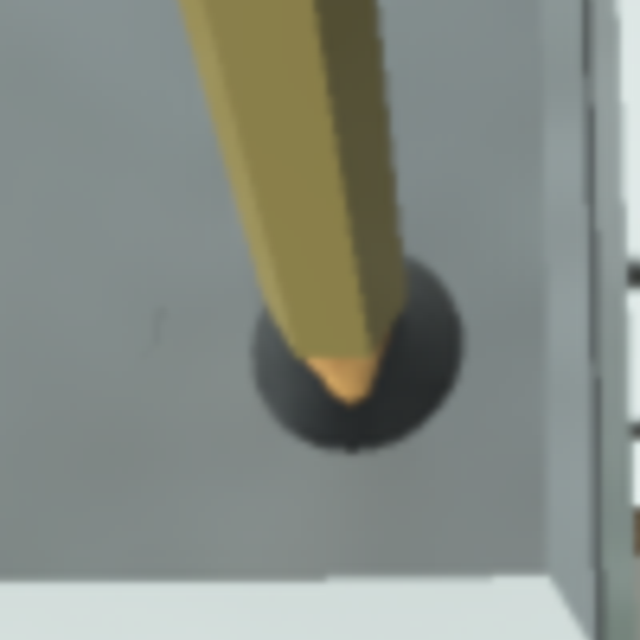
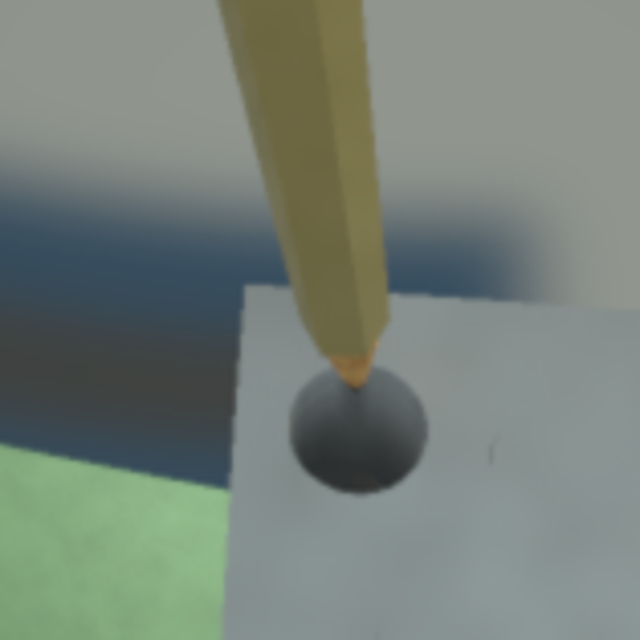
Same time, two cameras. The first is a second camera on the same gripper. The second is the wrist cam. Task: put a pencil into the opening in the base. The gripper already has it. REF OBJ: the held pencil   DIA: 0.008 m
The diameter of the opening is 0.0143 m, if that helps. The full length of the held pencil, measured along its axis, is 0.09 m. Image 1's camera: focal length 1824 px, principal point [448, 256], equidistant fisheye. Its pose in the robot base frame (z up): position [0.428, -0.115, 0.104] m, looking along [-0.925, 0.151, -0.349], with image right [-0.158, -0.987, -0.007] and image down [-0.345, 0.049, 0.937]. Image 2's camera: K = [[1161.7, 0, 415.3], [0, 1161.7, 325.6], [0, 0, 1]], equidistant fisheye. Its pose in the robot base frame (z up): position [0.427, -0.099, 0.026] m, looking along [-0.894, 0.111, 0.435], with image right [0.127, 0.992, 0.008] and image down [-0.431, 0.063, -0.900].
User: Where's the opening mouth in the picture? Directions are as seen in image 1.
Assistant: [356, 347]
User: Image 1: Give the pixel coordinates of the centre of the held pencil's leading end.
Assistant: [356, 404]
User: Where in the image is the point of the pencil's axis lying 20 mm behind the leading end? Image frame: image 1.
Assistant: [333, 288]
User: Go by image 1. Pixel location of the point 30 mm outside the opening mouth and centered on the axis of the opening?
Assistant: [235, 169]
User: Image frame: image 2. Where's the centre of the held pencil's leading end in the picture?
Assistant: [358, 391]
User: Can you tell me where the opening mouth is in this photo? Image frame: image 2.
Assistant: [358, 427]
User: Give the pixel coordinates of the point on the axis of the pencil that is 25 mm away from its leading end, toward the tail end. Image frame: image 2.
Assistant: [339, 288]
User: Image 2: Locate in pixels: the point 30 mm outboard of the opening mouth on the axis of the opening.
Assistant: [389, 292]
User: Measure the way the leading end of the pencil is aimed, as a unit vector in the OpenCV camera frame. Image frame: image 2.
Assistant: [0.02, 0.39, 0.92]
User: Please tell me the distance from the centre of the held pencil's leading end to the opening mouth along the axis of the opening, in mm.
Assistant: 0.2
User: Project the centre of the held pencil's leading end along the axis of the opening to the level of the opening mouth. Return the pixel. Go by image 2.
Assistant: [357, 391]
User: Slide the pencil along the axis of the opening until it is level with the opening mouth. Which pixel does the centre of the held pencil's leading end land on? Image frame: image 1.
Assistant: [357, 405]
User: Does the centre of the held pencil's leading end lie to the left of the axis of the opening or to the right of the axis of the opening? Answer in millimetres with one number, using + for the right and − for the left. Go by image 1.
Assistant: 0.1
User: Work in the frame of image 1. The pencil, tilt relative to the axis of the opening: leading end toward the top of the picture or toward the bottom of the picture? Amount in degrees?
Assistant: 3 degrees down
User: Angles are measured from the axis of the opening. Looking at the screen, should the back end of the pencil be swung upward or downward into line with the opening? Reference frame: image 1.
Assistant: downward
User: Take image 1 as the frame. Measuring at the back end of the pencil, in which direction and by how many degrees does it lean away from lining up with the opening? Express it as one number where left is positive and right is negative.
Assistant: -8°
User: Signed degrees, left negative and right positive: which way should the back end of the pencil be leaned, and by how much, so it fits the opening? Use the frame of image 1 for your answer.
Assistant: -8°
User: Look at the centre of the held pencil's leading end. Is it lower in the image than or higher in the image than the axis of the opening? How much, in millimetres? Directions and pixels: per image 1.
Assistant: 3.9 mm lower
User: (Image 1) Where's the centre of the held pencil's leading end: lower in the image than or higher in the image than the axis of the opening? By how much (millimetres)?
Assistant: 3.9 mm lower
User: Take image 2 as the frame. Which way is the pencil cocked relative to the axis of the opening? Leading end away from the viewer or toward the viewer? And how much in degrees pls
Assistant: 4 degrees away
